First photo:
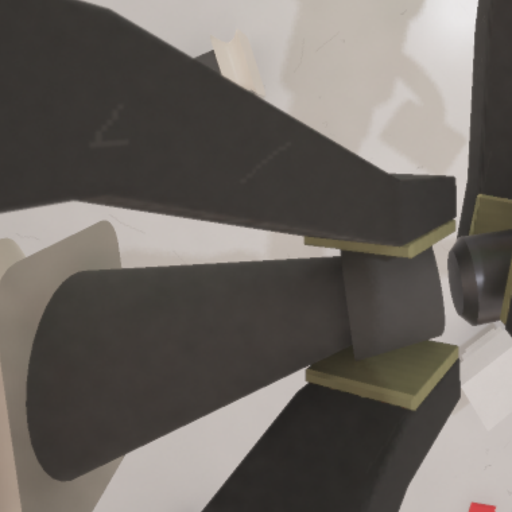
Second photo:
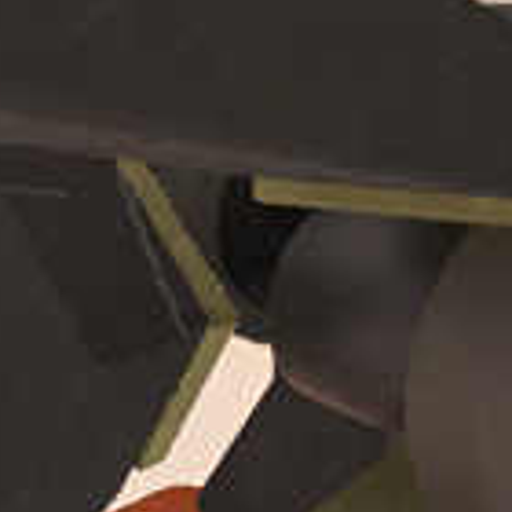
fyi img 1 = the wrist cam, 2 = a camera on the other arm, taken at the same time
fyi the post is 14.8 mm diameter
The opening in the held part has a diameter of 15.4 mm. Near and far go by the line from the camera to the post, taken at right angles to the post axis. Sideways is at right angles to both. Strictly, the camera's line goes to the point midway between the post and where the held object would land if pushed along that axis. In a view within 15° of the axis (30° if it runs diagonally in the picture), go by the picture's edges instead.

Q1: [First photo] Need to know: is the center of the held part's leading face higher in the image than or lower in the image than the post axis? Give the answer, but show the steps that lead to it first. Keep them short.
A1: Leading end at (430,277), post at (454,282)
Gap along the axis ≈ 3.4 mm
Pushed straight on, it lands at (448,274)
Its miss has a component of 9.4 px toward the top of the picture
Scale that way ≈ 5.93 px/mm
Offset = 9.4 / 5.93 = 1.6 mm
Final answer: higher

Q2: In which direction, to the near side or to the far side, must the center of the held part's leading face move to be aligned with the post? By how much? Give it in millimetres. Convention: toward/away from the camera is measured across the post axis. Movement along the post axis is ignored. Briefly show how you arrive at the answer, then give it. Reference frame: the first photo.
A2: The first photo: leading end at (430,277), post at (454,282)
The second photo: leading end at (317,207), post at (345,283)
Let g be the gap along the axis, d the offset away from the first photo's camera, and s the offset downward in the first photo
s ≈ -1.6 mm
In the first photo it looks 4.3 mm out along the axis: 0.98 g + 0.21 d = 4.3
In the second photo it looks -4.3 mm across the axis (down is positive): -0.98 d - 0.17 s = -4.3
Solving: g = 3.4 mm, d = 4.7 mm
Final answer: near side, 4.7 mm
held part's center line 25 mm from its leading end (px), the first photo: (285,314)
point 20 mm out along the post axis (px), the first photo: (336,304)
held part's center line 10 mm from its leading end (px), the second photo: (252,187)
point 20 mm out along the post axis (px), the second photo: (200,235)
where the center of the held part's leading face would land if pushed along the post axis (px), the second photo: (344,215)

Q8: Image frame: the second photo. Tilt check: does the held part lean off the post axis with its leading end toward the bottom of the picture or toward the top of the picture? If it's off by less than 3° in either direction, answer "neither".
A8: neither

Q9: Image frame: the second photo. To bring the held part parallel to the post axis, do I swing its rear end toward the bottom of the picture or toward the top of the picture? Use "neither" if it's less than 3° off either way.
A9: neither
